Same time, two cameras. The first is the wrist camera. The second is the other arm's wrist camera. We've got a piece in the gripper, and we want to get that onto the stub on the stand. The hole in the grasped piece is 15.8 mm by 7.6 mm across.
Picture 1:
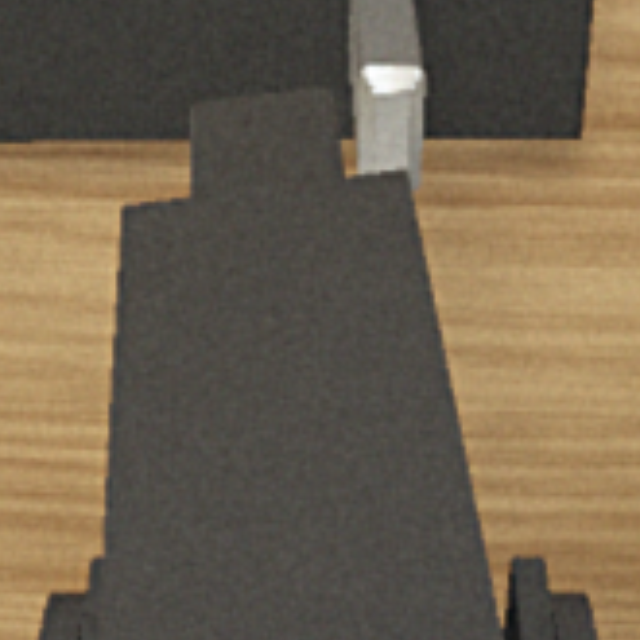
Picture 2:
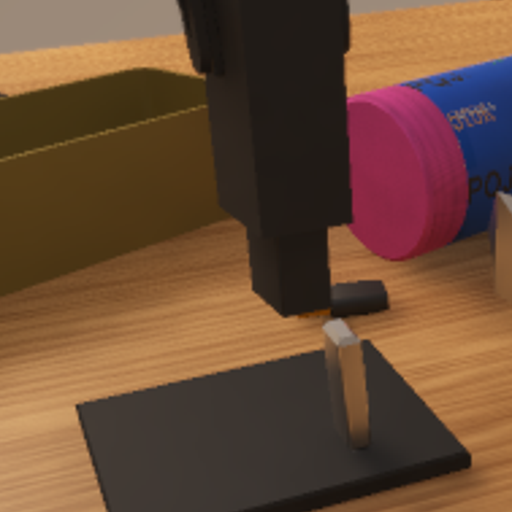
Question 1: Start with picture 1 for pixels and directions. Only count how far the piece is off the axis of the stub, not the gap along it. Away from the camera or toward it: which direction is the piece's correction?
Away from the camera.
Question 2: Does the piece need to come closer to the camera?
No.
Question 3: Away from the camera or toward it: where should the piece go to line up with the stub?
Away from it
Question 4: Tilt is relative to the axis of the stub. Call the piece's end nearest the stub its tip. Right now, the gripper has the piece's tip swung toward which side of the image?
Left
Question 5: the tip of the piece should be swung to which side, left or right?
right
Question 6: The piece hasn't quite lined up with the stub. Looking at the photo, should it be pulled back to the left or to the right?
It should be pulled back to the right.
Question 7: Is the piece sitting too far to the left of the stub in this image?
Yes
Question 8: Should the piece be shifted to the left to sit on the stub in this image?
No
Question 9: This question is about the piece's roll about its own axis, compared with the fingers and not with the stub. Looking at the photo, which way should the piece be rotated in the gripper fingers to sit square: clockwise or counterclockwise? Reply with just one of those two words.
clockwise
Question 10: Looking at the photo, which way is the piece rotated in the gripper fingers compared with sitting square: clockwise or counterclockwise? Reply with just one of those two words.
counterclockwise
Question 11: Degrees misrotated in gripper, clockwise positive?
-6°
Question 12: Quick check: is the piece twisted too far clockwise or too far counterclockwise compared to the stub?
counterclockwise
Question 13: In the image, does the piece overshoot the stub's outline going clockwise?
No.
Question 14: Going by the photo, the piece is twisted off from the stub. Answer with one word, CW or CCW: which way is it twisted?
CCW
